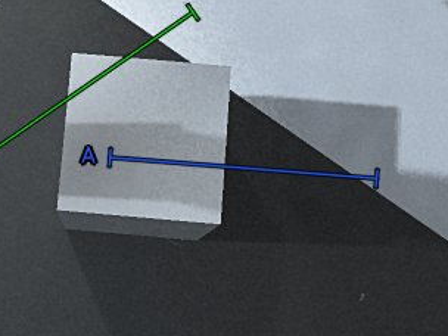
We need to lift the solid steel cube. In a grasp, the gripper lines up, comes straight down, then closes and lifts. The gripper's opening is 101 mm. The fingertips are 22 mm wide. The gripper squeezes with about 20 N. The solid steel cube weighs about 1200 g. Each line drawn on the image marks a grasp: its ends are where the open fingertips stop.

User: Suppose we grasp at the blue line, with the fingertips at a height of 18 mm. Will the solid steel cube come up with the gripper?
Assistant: No
